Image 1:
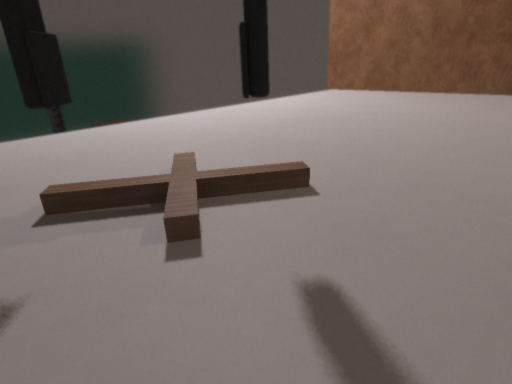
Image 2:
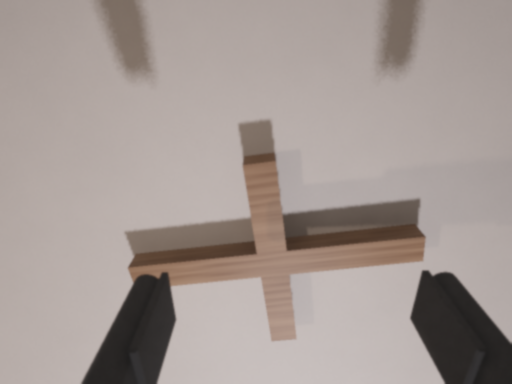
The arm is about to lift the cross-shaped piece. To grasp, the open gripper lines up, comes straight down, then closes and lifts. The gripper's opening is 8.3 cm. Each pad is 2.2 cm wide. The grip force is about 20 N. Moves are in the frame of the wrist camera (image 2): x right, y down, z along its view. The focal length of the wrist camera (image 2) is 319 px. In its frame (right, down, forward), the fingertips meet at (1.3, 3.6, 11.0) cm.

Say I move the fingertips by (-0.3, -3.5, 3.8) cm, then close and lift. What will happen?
It's held firmly, and lifts cleanly.

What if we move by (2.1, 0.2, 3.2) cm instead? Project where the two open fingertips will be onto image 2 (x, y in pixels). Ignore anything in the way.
(238, 277) and (425, 276)

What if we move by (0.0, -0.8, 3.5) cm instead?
(193, 254) and (376, 252)

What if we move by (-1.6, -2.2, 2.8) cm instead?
(152, 223) and (343, 221)

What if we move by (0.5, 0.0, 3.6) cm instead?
(204, 270) and (386, 269)

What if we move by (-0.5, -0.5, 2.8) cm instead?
(178, 263) and (371, 261)
